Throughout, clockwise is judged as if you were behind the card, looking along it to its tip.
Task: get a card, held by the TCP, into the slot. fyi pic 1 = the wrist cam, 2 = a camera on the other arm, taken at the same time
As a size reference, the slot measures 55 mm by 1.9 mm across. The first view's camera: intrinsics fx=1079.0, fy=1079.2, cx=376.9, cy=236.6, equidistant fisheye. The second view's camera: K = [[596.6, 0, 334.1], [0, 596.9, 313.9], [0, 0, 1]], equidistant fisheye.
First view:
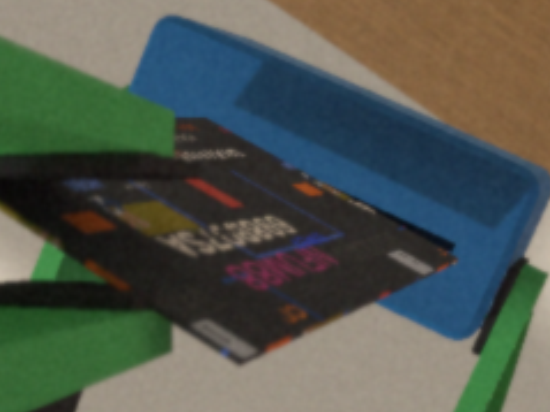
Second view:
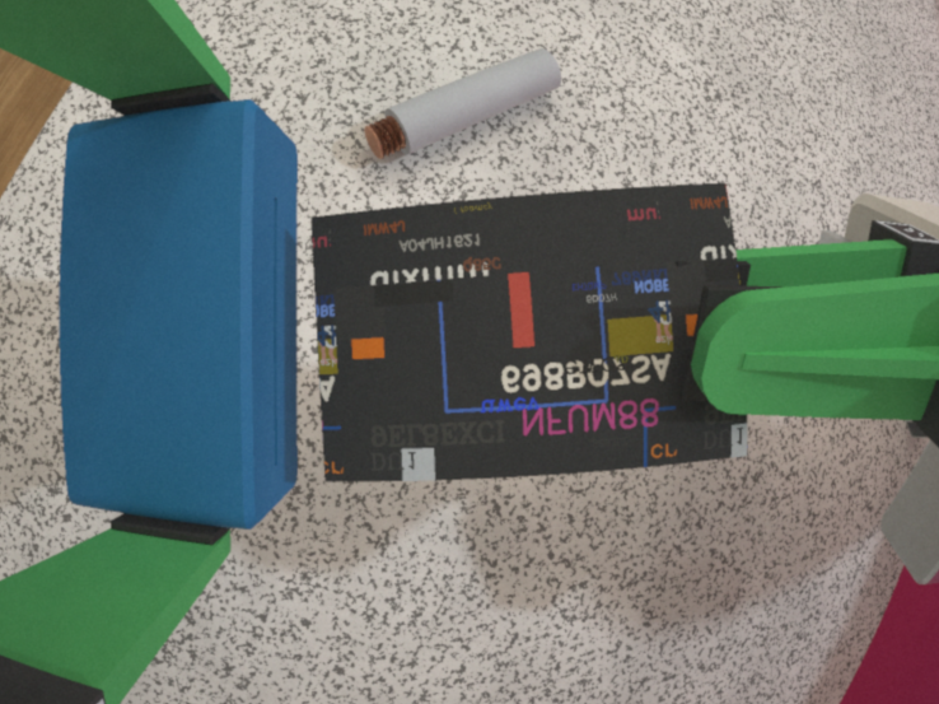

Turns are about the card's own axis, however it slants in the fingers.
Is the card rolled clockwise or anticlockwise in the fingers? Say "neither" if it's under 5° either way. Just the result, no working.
Clockwise
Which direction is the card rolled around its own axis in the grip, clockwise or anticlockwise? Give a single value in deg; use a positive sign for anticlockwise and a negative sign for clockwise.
-28
